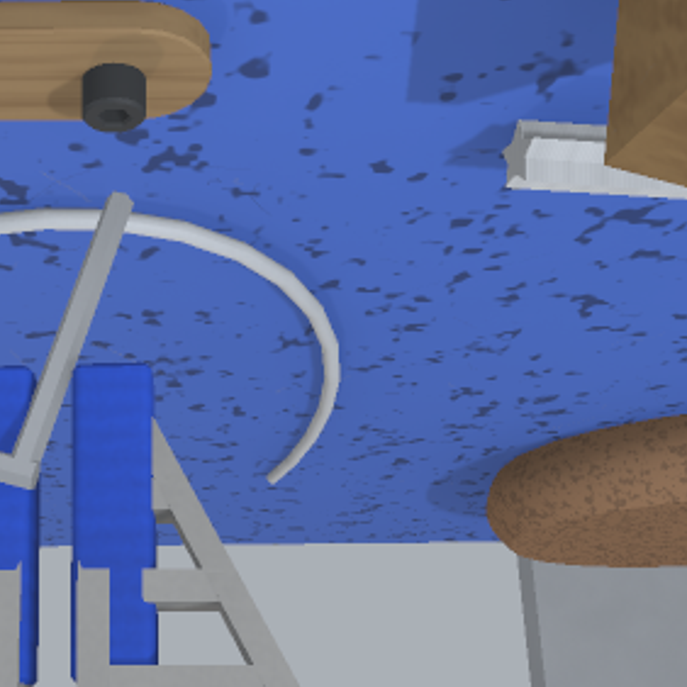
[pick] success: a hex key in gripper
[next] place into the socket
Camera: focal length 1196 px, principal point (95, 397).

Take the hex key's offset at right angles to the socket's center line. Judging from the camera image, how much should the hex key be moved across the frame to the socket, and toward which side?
0.7 mm toward the left
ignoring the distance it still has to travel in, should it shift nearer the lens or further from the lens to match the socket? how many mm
nearer the lens, 2.4 mm
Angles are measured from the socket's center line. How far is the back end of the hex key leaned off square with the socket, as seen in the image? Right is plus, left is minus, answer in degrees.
-17°
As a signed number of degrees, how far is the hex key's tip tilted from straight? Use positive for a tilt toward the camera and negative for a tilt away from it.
-10°
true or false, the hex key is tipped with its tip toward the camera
false
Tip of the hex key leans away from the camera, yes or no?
Yes
